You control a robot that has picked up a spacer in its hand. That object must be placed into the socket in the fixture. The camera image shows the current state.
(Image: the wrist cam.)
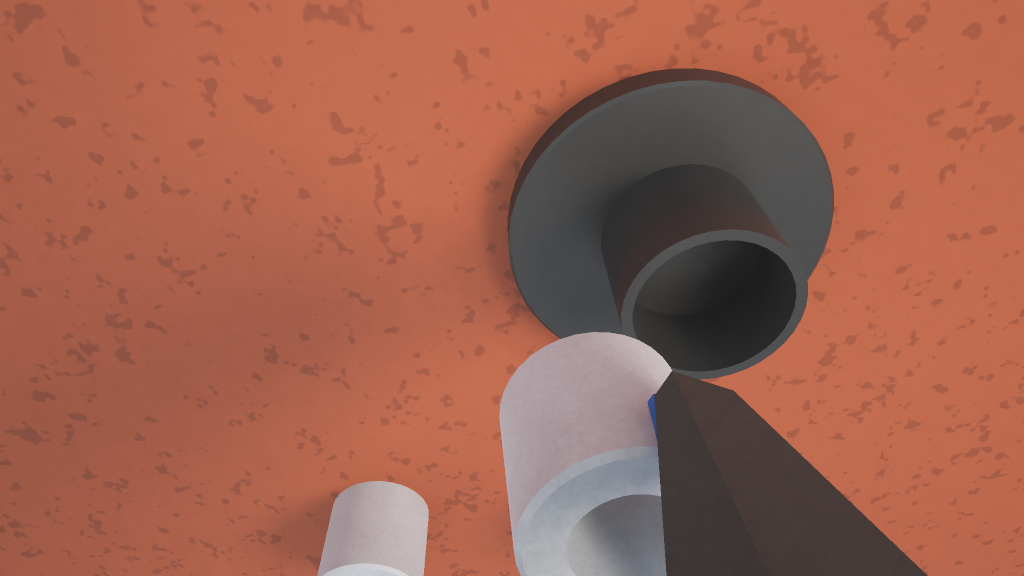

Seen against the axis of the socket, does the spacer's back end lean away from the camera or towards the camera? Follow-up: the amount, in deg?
7 degrees towards
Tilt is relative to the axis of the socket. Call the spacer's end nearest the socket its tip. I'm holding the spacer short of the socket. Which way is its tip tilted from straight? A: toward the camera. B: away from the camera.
B
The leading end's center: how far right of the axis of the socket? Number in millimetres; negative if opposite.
-24.7
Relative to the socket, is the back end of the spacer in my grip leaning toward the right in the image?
Yes
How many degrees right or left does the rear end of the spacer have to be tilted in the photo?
6° left.
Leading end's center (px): (589, 411)
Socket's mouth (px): (713, 310)
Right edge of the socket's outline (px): (795, 286)
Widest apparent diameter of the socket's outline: 168 px
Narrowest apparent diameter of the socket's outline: 125 px
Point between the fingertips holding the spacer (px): (621, 483)
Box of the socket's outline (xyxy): [632, 240, 795, 371]
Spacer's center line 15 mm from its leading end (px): (610, 475)
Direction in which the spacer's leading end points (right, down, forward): [-0.08, -0.43, 0.90]
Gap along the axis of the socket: 19.4 mm
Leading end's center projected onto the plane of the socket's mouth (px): (576, 335)
